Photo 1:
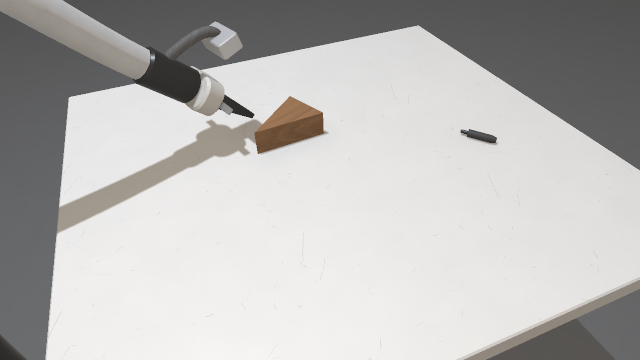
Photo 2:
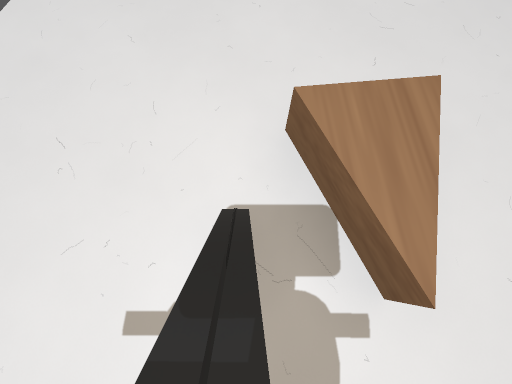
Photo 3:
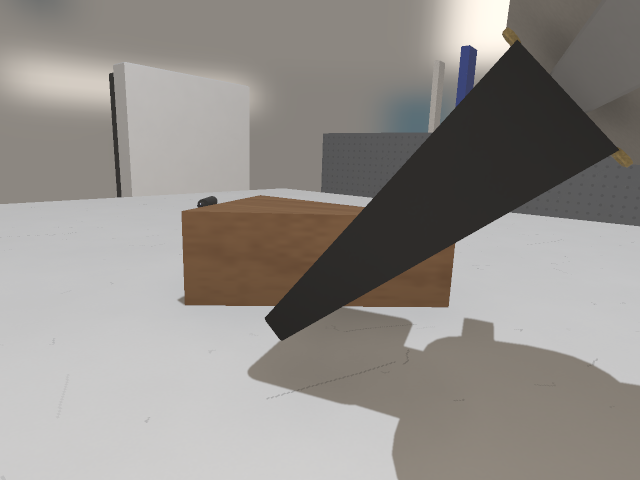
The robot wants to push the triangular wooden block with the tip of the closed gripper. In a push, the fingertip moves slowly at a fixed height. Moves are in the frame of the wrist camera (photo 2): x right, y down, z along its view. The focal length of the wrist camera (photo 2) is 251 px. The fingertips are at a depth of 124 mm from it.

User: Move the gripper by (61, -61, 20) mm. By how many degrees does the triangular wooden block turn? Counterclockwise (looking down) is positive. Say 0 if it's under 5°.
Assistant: -23

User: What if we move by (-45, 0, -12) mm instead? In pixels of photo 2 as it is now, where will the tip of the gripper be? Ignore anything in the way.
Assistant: (132, 216)

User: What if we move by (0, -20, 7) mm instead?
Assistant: (236, 174)

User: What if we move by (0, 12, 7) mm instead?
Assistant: (236, 235)

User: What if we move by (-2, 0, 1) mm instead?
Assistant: (232, 213)
